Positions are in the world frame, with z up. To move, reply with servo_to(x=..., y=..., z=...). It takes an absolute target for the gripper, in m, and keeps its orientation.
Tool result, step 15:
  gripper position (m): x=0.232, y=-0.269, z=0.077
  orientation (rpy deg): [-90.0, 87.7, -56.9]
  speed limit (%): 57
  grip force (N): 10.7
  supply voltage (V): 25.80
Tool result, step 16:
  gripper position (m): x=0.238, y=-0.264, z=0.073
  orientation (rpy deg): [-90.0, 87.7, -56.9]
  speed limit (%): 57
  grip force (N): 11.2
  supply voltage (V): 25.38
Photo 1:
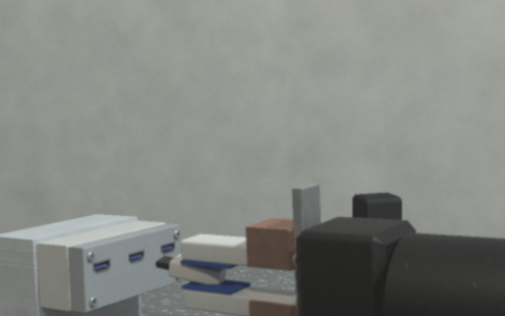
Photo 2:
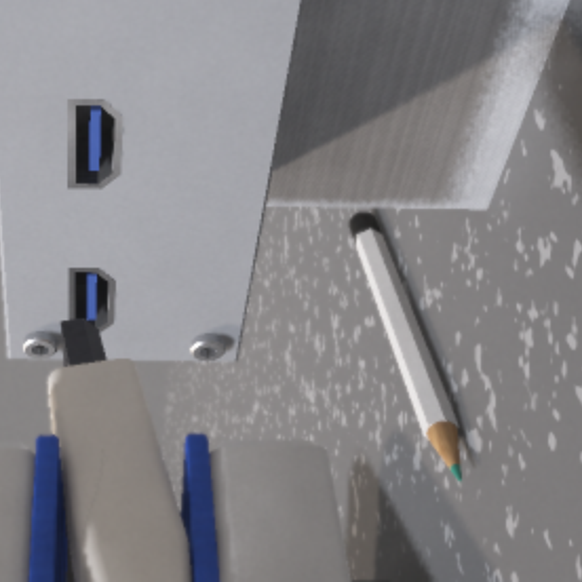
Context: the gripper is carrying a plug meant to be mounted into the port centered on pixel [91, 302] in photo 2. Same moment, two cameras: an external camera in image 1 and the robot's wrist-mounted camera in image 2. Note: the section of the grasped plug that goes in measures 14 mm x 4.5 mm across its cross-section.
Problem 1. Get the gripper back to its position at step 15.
servo_to(x=0.232, y=-0.269, z=0.077)
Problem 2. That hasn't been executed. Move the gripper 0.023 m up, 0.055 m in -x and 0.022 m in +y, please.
servo_to(x=0.183, y=-0.242, z=0.096)
